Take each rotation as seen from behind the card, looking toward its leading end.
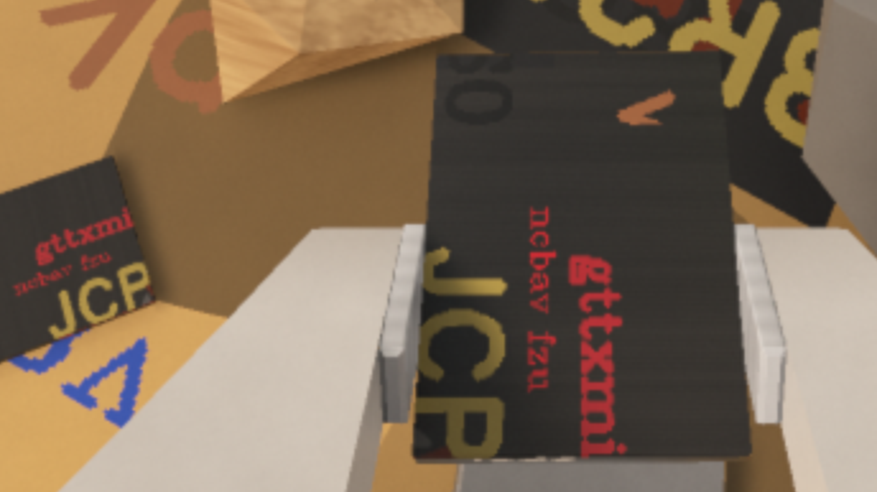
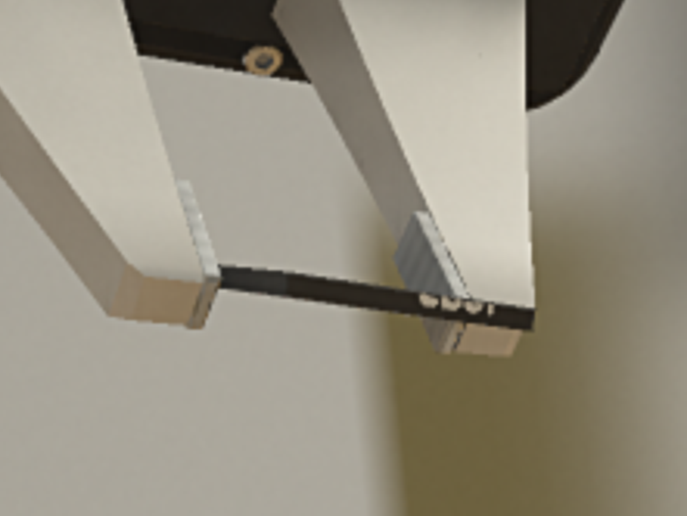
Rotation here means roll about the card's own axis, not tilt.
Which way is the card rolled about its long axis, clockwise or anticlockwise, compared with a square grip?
anticlockwise
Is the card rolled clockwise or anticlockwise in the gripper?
anticlockwise
